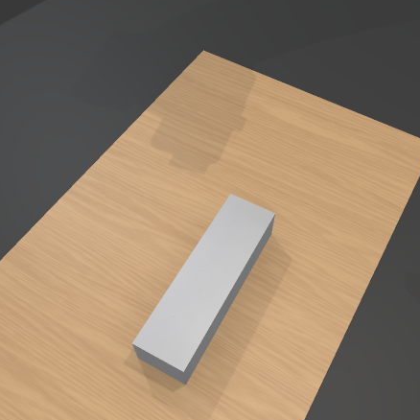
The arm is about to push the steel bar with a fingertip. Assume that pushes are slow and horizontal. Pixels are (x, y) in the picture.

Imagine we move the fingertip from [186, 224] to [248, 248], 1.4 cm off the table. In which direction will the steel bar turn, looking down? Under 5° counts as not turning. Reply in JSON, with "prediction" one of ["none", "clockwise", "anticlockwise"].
{"prediction": "clockwise"}
